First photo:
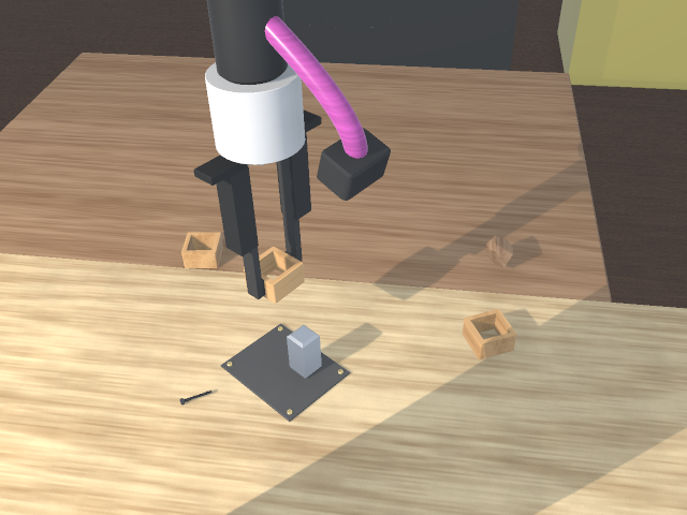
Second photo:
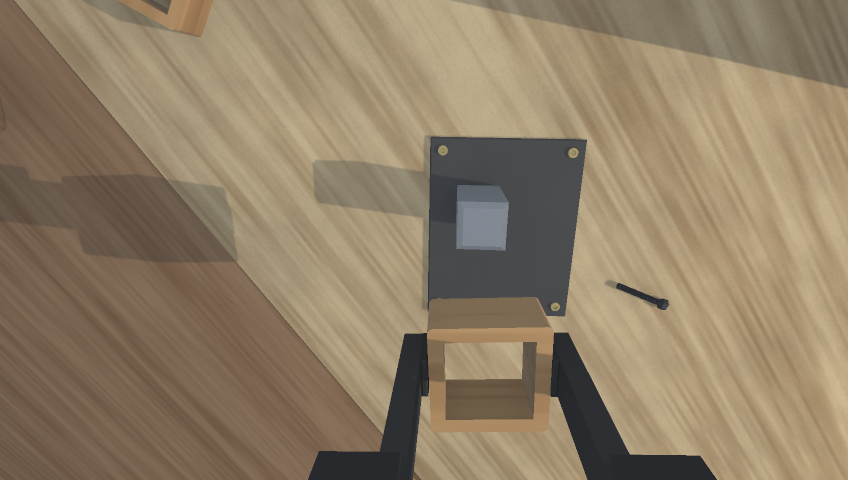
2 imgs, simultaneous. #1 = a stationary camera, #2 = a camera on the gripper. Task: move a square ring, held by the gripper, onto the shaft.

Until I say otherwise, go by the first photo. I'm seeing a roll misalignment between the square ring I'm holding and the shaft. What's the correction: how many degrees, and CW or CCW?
3° CW

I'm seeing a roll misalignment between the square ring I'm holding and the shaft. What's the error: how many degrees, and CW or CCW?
3° CCW

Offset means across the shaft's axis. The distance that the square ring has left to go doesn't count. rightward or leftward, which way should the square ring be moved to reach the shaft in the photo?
rightward

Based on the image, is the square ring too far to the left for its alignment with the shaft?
Yes

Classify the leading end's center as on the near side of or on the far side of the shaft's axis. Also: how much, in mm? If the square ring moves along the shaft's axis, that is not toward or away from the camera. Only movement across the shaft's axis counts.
far side, 21.8 mm

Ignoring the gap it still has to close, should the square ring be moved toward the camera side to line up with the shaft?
Yes

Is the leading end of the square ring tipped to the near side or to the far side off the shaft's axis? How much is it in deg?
far side, 1 deg
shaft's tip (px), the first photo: (303, 334)
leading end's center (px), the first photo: (275, 283)
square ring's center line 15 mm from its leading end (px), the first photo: (273, 268)
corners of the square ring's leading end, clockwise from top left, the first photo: (245, 286), (275, 264), (305, 281), (275, 304)
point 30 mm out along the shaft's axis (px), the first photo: (300, 305)
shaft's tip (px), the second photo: (482, 227)
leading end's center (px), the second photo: (483, 345)
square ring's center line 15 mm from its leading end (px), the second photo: (488, 374)
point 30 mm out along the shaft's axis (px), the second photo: (488, 254)
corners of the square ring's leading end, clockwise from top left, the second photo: (428, 298), (539, 296), (534, 389), (432, 391)
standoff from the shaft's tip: 35.2 mm
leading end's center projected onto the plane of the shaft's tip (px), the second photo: (477, 297)
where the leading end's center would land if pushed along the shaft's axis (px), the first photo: (279, 317)
